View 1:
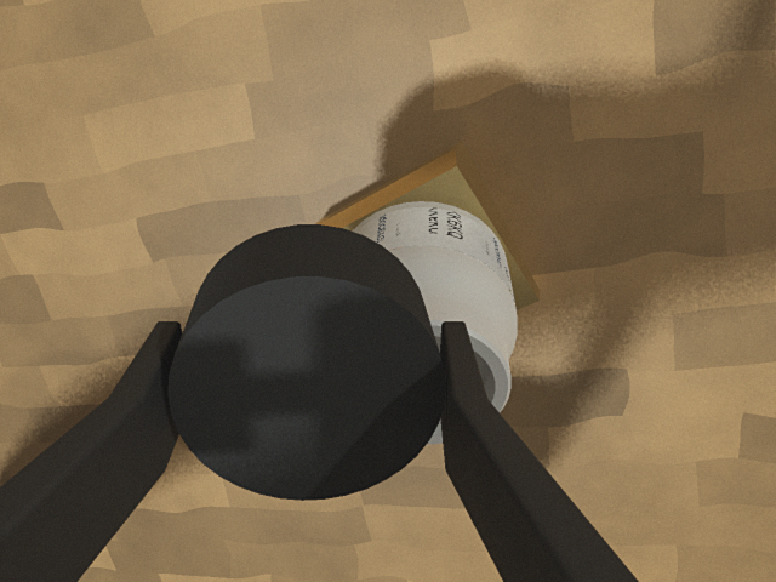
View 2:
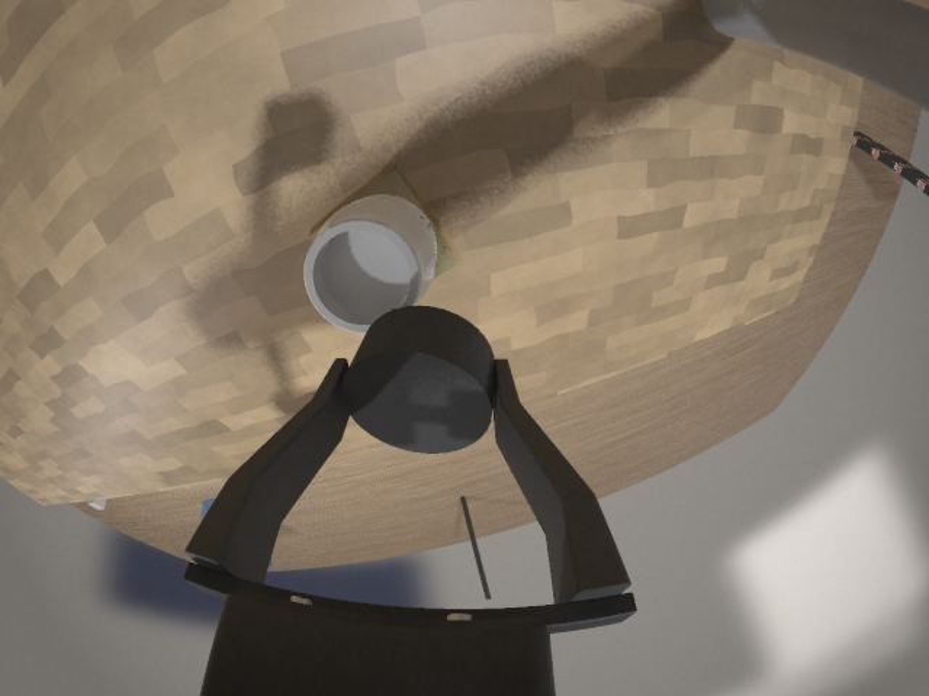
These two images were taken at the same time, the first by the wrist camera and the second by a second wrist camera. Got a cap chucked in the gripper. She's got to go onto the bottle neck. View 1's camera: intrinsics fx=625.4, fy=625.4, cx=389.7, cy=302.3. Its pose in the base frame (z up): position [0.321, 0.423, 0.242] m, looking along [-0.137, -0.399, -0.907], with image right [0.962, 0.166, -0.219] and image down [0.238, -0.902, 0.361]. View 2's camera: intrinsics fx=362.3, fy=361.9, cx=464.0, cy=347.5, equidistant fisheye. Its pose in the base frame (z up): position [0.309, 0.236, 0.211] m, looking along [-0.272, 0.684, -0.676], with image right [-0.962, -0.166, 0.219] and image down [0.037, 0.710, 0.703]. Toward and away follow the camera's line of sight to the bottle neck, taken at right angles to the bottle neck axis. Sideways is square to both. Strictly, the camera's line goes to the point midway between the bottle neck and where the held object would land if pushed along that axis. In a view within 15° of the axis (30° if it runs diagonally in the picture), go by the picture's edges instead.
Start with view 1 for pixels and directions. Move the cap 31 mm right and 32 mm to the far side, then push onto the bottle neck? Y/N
No. Tilt the cap's rear end 7° left and 11° to the far side, pivoting on its leading end. Then make that move, and slide it straight on.
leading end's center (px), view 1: [311, 332]
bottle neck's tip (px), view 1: [421, 389]
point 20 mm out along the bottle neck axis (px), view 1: [421, 442]
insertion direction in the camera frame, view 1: [0.04, -0.62, 0.78]
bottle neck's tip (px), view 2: [360, 279]
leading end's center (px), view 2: [427, 362]
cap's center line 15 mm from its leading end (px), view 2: [420, 386]
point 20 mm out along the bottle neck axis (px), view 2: [348, 295]
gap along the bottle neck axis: 14 mm
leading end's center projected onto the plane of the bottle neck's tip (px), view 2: [428, 346]
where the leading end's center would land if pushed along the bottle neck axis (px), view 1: [319, 298]
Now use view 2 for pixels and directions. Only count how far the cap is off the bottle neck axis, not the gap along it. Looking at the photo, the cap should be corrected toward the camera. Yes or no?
Yes
